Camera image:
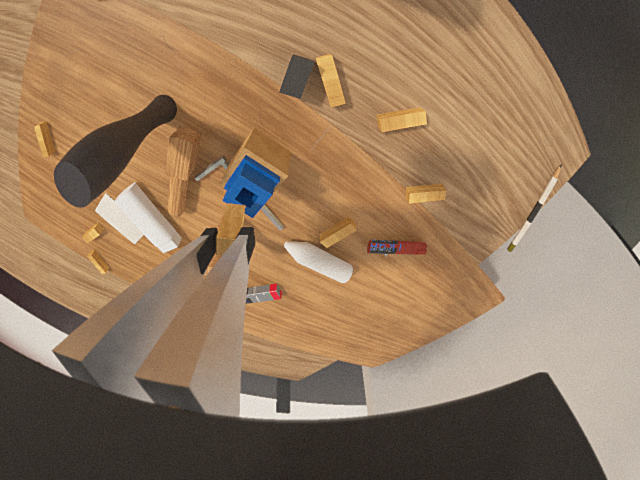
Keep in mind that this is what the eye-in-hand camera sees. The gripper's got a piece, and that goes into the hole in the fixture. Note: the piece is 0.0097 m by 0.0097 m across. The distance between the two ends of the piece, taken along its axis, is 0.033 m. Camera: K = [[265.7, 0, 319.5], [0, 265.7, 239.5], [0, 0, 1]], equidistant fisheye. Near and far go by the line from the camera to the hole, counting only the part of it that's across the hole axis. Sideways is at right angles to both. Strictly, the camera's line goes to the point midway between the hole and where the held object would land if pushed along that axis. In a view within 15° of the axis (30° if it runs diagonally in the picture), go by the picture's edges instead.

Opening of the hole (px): [246, 198]
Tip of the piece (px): [235, 211]
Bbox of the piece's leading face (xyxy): [226, 202, 245, 220]
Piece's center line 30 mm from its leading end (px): [227, 243]
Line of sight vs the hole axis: 36°
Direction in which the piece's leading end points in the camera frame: [-0.14, -0.56, 0.81]
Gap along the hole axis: 9.0 mm
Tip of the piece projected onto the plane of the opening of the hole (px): [239, 202]
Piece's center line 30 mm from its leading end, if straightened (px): [223, 251]

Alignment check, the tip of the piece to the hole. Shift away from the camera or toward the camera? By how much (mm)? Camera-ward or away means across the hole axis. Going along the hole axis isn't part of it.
Toward, 4.4 mm

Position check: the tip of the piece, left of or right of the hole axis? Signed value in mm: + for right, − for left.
-3.4

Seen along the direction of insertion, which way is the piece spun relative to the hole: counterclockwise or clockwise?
It's spun counterclockwise.

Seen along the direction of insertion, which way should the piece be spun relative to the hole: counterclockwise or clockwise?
It should be spun clockwise.

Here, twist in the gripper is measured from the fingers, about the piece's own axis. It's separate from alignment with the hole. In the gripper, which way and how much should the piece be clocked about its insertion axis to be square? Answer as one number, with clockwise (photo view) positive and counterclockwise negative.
-13°

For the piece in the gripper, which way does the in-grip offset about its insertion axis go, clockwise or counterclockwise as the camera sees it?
clockwise

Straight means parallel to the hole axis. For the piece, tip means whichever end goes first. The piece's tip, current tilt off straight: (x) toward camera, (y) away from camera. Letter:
y
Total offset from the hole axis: 5.6 mm
